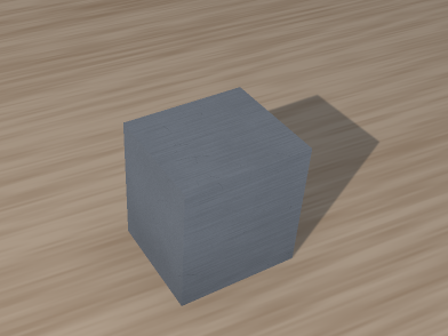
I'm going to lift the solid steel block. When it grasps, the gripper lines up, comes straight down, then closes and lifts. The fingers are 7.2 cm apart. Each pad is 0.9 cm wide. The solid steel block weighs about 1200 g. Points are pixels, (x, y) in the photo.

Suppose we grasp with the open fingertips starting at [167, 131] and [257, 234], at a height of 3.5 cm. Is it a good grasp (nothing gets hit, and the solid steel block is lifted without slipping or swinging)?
Yes.
